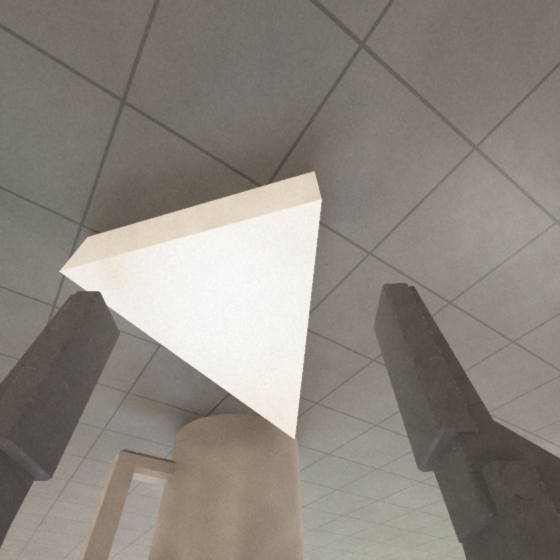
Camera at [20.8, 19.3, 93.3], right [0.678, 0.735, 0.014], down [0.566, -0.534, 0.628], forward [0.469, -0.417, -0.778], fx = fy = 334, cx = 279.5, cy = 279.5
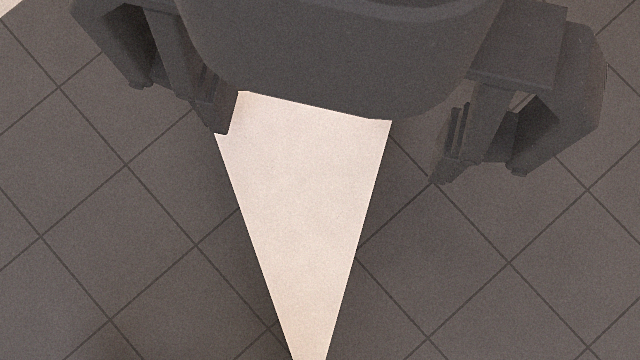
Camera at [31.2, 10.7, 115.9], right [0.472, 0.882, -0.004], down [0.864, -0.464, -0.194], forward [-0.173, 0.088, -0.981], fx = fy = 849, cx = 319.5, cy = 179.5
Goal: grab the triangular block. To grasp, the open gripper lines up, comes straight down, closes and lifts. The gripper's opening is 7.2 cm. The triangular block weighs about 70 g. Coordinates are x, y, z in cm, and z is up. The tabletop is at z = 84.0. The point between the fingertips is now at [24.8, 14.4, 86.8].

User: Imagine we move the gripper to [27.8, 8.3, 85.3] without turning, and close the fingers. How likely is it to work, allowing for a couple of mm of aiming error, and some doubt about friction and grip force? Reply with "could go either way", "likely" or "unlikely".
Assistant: unlikely

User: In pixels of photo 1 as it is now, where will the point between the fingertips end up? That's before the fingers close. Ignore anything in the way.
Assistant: [198, 393]

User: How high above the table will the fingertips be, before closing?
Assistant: 1.3 cm

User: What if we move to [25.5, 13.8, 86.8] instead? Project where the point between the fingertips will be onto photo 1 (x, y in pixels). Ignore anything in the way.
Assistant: [247, 332]

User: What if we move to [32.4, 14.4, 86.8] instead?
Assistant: [391, 415]

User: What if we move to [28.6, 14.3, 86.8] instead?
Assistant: [327, 373]

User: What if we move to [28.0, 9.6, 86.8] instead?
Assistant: [218, 416]

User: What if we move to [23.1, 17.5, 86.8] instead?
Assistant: [289, 190]

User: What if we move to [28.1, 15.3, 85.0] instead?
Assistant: [335, 312]
